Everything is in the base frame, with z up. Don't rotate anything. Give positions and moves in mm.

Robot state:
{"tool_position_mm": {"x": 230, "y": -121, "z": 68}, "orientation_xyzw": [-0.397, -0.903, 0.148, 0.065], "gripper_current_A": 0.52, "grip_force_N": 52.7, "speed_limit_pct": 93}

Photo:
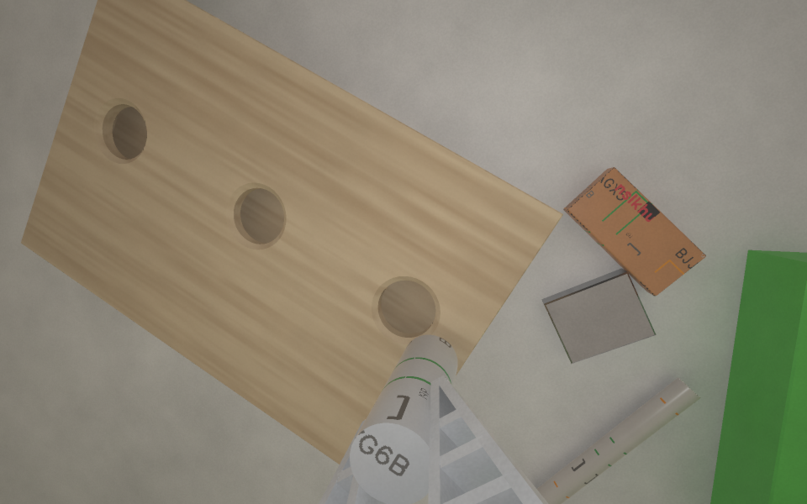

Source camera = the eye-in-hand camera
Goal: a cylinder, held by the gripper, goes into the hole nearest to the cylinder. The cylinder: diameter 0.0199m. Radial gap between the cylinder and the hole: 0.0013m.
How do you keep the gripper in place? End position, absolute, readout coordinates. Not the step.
{"x": 230, "y": -121, "z": 68}
